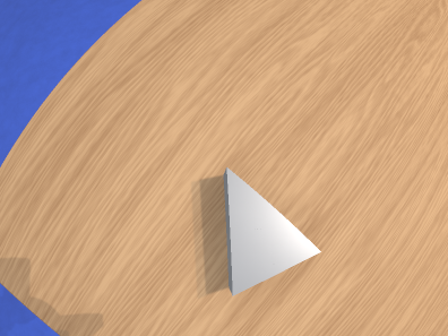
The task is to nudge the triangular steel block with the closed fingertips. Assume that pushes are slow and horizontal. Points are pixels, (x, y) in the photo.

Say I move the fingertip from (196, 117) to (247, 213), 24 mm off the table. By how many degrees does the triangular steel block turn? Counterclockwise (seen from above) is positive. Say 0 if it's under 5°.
0
